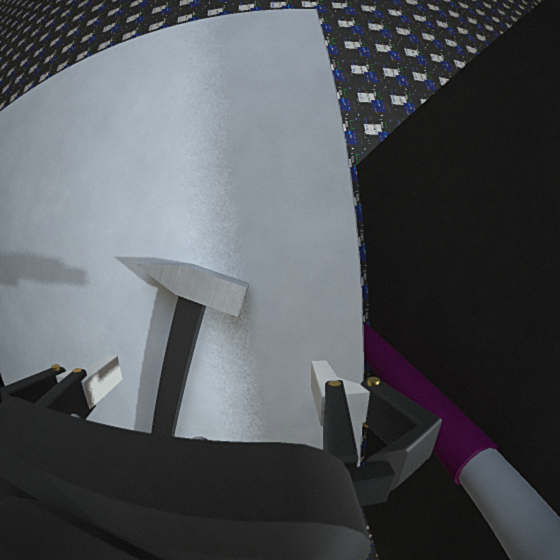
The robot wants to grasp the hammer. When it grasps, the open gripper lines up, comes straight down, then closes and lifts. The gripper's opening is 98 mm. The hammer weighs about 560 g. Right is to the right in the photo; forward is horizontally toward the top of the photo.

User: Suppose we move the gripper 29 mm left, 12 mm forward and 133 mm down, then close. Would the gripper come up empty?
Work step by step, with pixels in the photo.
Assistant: Open fingertips: [163, 297] and [262, 296]
Their height above the table: 9 mm
Way in: clear.
The fingers overlap it by 18 mm from their tips.
Width at the pads: 66 mm
Once gripped, the pads press on it about 20° from head-on.
Weight: about 560 g
Center of mass: [194, 302], 14 mm horizontally from the middle of where it's gripped
The pads can hold that.
Answer: No.
